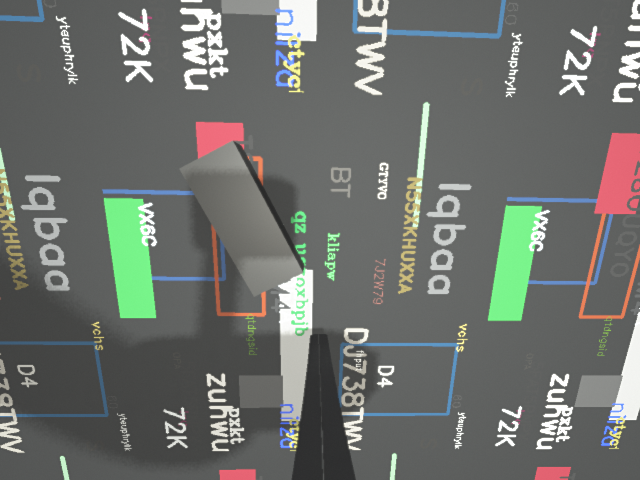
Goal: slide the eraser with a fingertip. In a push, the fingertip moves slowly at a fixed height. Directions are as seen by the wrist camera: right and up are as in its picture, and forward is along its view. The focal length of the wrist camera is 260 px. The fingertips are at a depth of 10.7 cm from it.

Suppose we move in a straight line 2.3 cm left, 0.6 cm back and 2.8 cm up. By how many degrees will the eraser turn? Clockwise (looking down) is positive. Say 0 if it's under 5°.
9

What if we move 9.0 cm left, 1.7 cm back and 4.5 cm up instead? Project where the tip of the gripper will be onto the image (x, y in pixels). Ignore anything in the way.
(59, 229)

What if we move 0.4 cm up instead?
(318, 329)

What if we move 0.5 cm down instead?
(318, 353)

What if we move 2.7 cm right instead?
(383, 340)
